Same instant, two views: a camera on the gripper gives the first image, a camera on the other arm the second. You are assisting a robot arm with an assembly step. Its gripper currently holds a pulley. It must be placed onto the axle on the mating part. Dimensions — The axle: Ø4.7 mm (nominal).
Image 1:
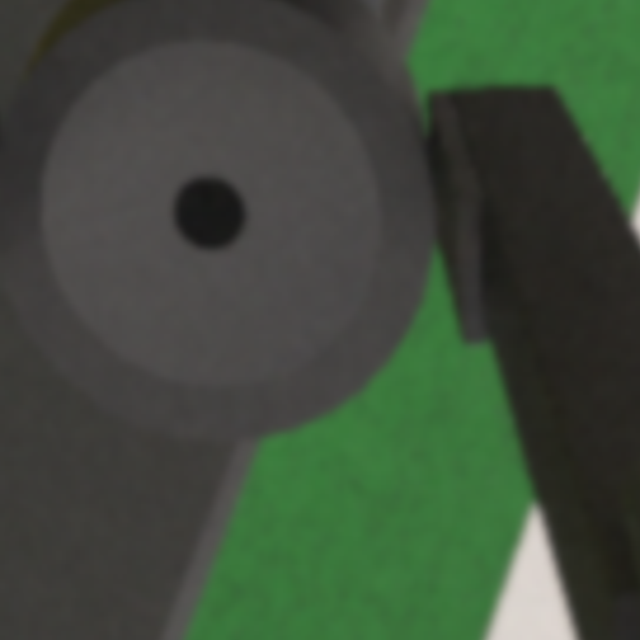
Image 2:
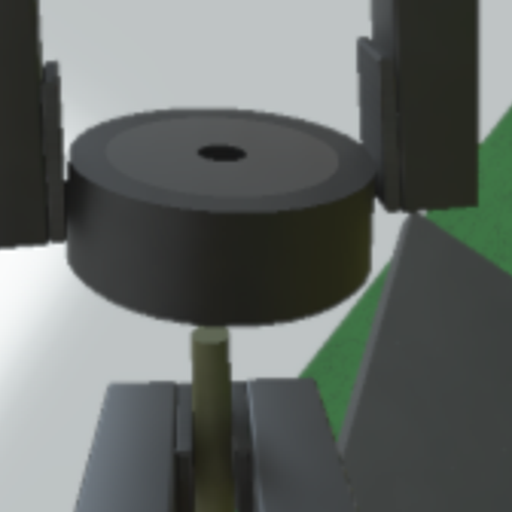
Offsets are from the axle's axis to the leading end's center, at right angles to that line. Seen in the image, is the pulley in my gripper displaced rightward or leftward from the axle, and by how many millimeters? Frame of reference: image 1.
Leftward, 0.7 mm
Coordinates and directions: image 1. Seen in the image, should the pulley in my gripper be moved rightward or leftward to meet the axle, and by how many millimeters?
Rightward, 0.7 mm
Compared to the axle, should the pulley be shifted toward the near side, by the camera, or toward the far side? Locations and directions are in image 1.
Toward the far side, 5.3 mm.
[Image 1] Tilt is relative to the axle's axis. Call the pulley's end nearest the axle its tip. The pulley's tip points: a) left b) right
b
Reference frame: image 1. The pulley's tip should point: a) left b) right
a
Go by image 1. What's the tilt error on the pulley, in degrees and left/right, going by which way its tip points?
4° right
